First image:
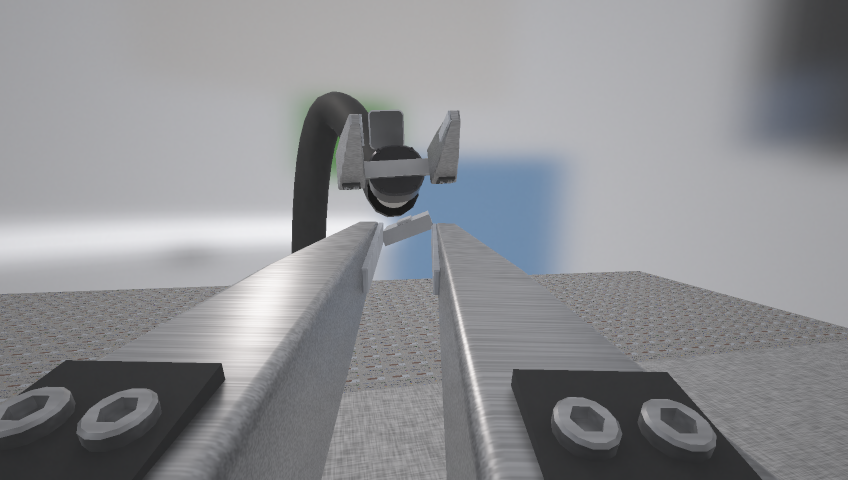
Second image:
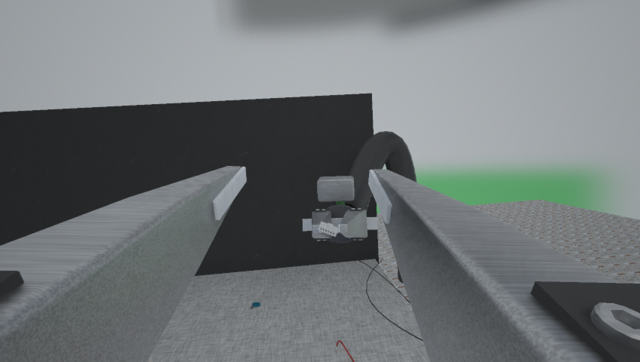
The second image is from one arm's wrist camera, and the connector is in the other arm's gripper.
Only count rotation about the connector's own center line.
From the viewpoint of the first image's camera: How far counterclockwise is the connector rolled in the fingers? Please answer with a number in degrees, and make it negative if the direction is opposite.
22

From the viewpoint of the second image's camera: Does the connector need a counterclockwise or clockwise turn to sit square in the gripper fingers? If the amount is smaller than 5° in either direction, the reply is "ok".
counterclockwise

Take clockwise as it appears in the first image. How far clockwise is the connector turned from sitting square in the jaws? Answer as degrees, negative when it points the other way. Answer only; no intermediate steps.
-22

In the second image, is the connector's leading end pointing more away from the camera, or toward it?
toward

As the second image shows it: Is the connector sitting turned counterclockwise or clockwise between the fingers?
clockwise
